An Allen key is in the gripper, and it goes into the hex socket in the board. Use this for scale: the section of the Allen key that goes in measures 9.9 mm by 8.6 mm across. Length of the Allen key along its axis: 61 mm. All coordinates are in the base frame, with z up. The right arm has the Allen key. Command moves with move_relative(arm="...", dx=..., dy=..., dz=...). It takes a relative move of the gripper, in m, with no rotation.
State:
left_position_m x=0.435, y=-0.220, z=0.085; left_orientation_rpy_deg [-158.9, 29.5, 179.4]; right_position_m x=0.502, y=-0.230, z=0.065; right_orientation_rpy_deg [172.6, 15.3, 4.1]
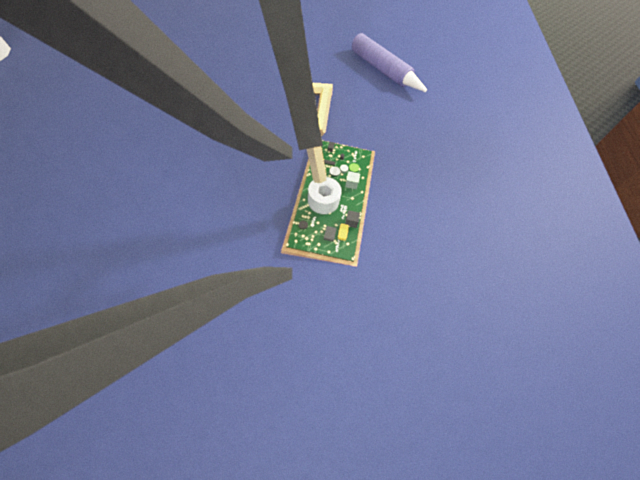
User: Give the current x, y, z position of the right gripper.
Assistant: x=0.502, y=-0.230, z=0.065

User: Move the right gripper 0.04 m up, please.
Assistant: move_relative(arm="right", dx=0.000, dy=0.000, dz=0.040)
